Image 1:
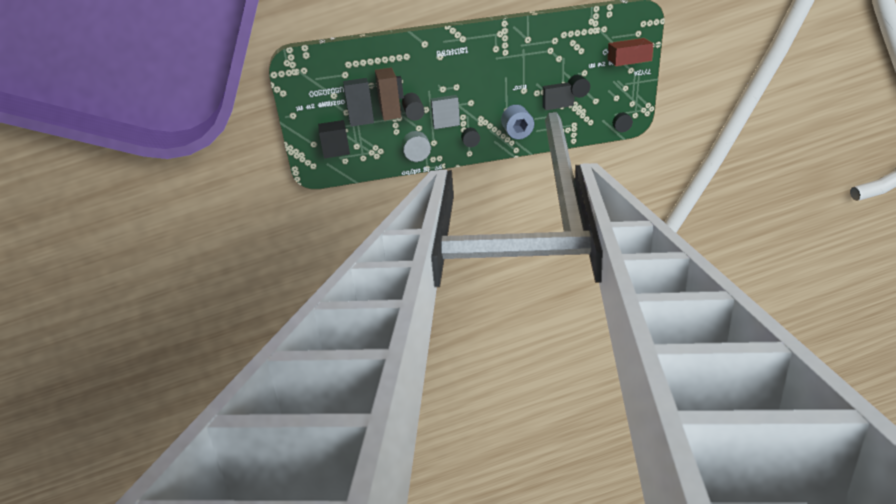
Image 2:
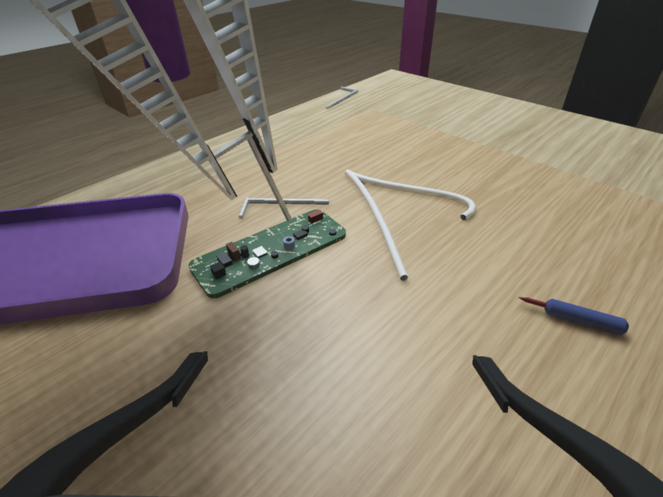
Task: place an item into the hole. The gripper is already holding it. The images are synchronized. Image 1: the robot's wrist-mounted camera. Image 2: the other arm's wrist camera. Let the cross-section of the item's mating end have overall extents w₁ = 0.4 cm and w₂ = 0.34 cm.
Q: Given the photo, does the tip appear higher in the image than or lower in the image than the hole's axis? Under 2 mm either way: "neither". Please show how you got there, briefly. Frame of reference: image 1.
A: Tip at [552, 119], hole at [520, 125]
Gap along the axis ≈ 11.3 mm
Pushed straight in, it lands at [538, 103]
Its miss has a component of 21.2 px up in the image
Scale that way ≈ 3.56 px/mm
Offset = 21.2 / 3.56 = 6.0 mm
Answer: higher

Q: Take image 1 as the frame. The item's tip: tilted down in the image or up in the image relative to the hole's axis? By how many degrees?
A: down, 3 degrees

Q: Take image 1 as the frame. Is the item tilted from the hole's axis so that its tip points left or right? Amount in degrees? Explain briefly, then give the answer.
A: Tip at [552, 119]
50 mm back along its center line: [569, 204]
If it were straight, that would be at [640, 216]
The difference has a component of 69.1 px left
At about 4.99 px/mm, that's 69.1 / 4.99 = 13.8 mm
Its back end leans asin(13.8 / 50) = 16° that way, so its tip points right
Answer: right, 16 degrees

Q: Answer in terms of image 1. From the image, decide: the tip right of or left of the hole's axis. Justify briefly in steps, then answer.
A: Tip at [552, 119], hole at [520, 125]
Gap along the axis ≈ 11.3 mm
Pushed straight in, it lands at [538, 103]
Its miss has a component of 16.5 px right
Scale that way ≈ 3.59 px/mm
Offset = 16.5 / 3.59 = 4.6 mm
Answer: right

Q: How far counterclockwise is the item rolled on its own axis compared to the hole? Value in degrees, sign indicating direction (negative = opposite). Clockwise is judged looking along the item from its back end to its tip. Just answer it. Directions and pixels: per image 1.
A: 0
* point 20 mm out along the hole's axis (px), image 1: [544, 156]
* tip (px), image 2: [289, 219]
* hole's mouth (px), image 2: [288, 239]
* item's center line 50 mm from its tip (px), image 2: [258, 157]
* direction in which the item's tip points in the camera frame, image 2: [0.28, 0.68, 0.68]
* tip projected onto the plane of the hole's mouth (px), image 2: [290, 232]
